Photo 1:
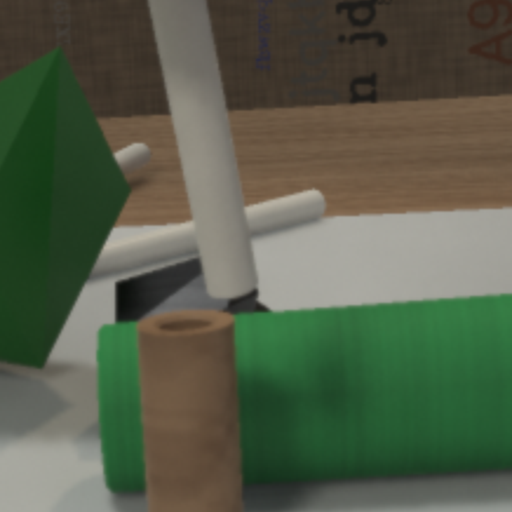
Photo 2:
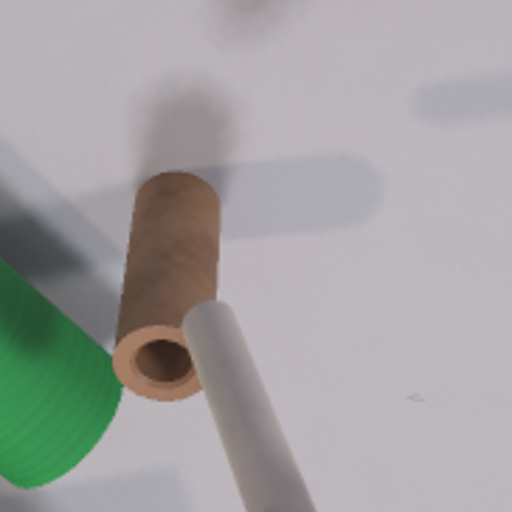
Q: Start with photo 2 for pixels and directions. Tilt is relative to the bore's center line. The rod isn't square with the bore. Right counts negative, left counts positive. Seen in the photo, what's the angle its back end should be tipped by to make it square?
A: 15°
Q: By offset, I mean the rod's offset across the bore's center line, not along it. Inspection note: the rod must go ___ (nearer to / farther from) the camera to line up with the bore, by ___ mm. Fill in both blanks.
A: Farther from, 12.6 mm
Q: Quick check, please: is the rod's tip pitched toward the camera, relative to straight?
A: No
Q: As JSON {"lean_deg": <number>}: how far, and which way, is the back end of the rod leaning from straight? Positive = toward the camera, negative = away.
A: {"lean_deg": 4}
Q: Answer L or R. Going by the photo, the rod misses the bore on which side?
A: R
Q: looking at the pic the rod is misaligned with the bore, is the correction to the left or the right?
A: to the left
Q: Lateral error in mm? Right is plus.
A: 4.7 mm
